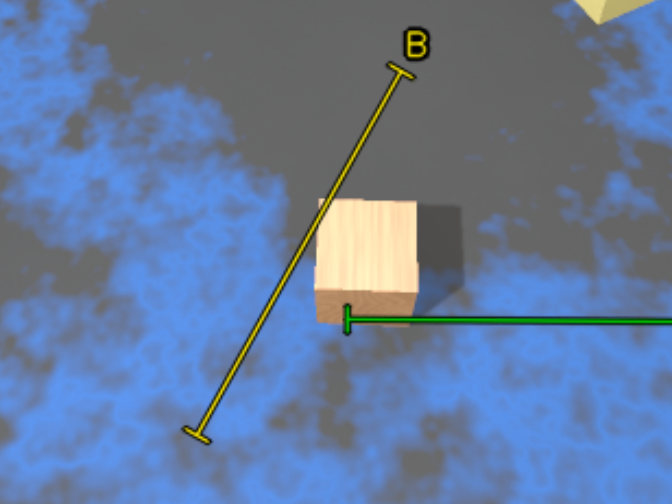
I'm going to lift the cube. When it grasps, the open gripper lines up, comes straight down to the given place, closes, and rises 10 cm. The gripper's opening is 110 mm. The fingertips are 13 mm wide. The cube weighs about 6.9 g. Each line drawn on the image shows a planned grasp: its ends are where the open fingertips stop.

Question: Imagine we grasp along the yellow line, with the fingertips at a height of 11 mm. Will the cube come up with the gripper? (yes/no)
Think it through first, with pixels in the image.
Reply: Open fingertips: (196, 435) and (401, 71)
Way in: clear.
The fingers overlap it by 12 mm from their tips.
They only catch its edge, so the first finger pushes it aside.
Answer: no
